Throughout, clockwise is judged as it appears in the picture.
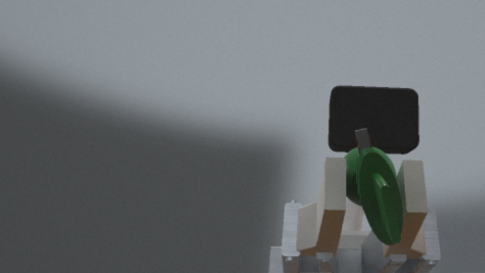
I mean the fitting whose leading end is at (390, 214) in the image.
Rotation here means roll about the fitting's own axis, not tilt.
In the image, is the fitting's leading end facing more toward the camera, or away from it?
Toward

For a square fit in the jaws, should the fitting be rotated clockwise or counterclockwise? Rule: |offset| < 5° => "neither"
Clockwise
